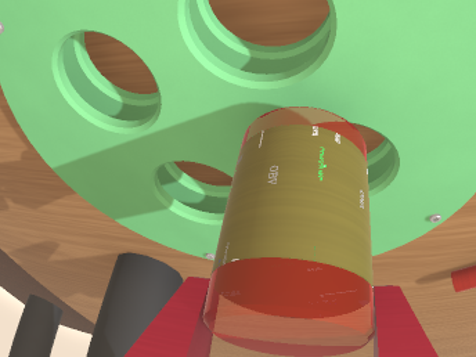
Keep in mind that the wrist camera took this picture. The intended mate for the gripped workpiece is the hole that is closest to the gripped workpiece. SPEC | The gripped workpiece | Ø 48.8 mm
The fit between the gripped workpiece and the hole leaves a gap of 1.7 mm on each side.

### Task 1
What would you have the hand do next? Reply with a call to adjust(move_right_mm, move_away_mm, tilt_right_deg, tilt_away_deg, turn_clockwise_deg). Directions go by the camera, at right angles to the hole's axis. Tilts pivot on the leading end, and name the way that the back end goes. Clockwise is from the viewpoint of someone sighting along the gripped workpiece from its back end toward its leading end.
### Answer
adjust(14.3, 20.7, 0, 0, 0)
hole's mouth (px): (337, 166)
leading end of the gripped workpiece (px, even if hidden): (304, 149)
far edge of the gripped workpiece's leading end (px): (304, 184)

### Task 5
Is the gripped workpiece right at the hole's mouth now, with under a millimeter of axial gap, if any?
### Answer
no
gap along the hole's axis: 9.8 mm
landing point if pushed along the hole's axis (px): (306, 132)
